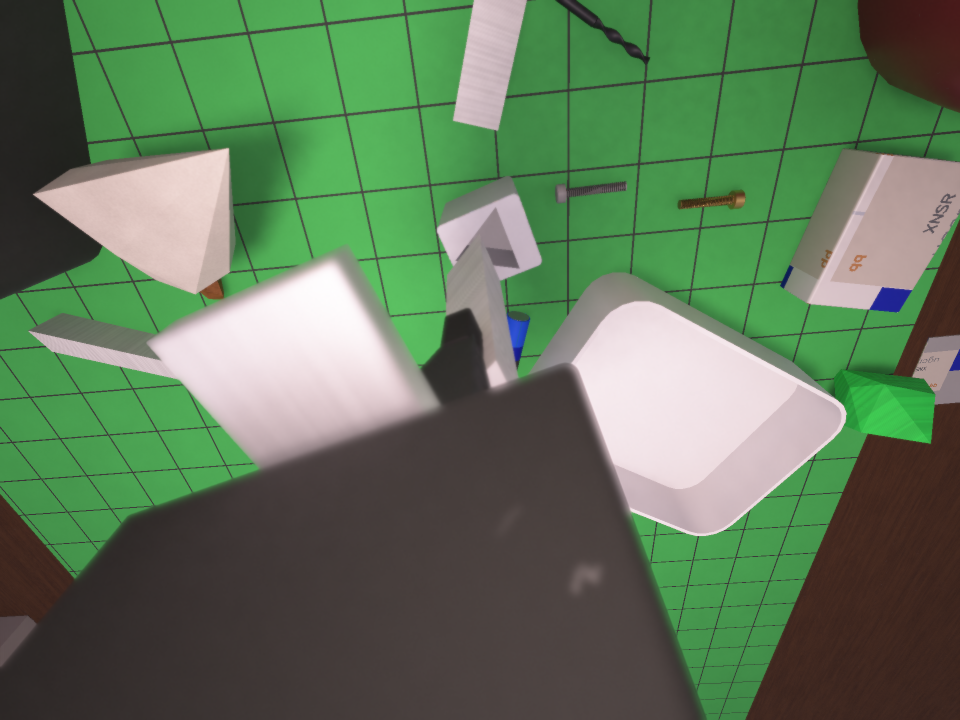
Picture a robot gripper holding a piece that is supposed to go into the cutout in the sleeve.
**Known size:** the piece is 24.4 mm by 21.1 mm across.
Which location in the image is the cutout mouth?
[490, 246]
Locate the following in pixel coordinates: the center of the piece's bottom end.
[475, 263]
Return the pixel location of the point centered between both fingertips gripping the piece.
[483, 365]
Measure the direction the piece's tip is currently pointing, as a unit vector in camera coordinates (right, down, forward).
[-0.05, -0.59, 0.81]
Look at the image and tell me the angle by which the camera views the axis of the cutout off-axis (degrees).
16 degrees
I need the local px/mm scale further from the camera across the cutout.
2.2
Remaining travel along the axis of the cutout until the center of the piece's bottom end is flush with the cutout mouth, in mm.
4.8 mm
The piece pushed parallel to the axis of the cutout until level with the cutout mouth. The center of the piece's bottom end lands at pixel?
[475, 259]
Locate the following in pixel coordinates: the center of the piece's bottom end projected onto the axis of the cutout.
[490, 249]
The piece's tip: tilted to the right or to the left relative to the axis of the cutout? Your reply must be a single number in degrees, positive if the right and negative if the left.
-3
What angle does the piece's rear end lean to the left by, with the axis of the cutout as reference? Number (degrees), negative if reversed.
-3
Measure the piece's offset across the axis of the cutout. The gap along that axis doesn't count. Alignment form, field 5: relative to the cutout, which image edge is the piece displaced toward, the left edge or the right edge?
Left edge
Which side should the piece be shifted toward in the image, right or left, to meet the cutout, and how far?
Right, 6.8 mm
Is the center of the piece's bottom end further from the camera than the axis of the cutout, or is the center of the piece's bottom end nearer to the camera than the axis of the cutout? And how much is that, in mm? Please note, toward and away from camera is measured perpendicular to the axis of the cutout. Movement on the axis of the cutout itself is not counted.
further, 6.2 mm
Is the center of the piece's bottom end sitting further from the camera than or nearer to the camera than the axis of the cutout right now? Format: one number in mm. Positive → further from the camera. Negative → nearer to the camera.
6.2
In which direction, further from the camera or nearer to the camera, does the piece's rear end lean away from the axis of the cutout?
further
